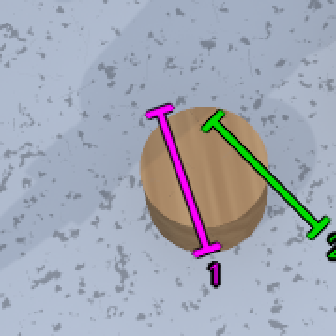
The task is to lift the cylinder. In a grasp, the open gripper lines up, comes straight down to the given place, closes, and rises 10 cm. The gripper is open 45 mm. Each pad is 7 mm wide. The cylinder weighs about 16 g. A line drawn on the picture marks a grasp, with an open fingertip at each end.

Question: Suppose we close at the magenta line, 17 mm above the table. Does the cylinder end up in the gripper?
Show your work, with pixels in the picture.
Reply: Open fingertips: (159, 111) and (207, 249)
Way in: clear.
The fingers overlap it by 9 mm from their tips.
Width at the pads: 35 mm
Once gripped, the pads press on it about 5° from head-on.
Weight: about 16 g
Center of mass: (205, 181), 6 mm horizontally from the middle of where it's gripped
The pads can hold that.
Answer: Yes.
